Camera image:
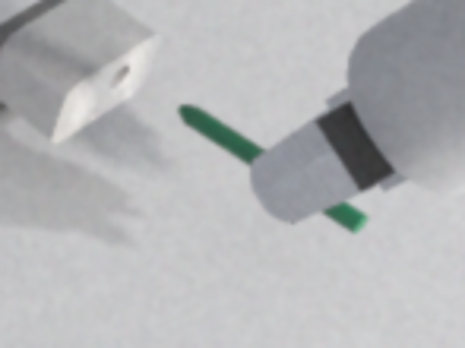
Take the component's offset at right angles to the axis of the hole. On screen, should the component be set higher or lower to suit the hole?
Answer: lower

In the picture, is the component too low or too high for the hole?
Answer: It's too high in the picture.

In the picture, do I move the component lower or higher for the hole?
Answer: Move it lower in the picture.

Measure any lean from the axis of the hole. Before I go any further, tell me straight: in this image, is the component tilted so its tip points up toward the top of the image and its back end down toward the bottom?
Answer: No

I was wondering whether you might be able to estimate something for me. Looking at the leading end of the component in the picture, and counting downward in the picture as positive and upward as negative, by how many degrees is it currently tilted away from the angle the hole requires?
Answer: +4°

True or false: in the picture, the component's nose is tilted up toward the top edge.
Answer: False
